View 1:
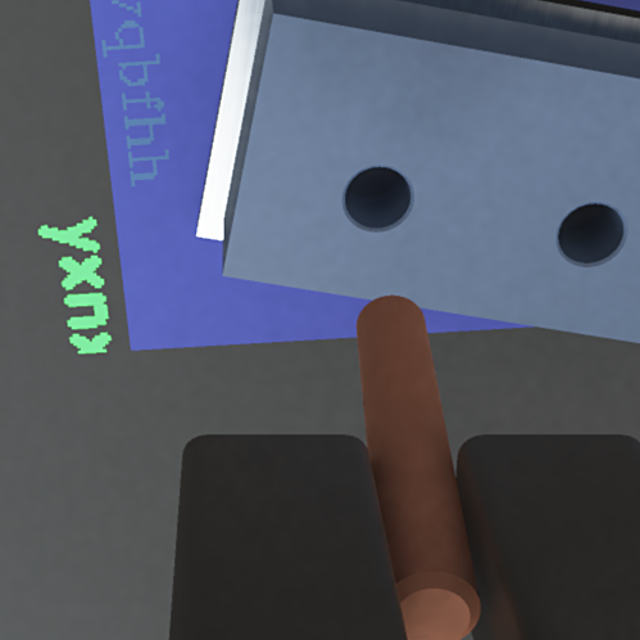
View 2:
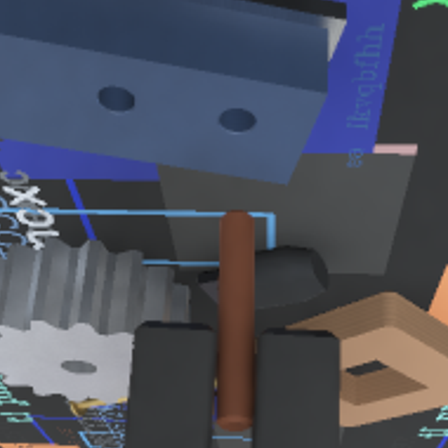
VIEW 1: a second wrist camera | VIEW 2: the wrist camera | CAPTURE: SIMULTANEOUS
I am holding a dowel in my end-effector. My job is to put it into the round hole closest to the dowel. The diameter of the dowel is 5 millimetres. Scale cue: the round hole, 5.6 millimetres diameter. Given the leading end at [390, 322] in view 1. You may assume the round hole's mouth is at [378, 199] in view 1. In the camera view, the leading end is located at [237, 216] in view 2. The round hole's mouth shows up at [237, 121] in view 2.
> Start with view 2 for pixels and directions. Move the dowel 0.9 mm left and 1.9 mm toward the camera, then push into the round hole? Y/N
No. That move goes the wrong way. Tilt the dowel's tail end 2° left, pivoting on its leading end. Move the dowel 0.9 mm left and 1.9 mm away from the camera. Then slide it straight in.
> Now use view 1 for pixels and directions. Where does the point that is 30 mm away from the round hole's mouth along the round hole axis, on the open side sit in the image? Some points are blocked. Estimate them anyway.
[426, 379]
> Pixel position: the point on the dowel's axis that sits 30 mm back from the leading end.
[429, 595]
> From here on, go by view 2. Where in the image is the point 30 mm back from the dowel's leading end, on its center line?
[235, 414]
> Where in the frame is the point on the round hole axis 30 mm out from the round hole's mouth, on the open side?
[226, 293]
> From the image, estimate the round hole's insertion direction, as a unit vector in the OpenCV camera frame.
[0.06, -0.92, 0.38]
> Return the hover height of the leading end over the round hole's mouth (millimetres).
18.5 mm
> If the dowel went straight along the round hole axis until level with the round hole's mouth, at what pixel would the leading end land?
[243, 113]
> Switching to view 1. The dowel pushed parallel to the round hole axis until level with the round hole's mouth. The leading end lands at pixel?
[366, 220]
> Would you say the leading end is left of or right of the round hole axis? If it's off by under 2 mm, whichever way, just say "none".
none
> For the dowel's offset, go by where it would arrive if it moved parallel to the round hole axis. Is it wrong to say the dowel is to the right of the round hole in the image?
Yes
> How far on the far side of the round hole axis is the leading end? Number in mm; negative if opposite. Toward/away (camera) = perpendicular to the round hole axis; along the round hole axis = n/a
1.6
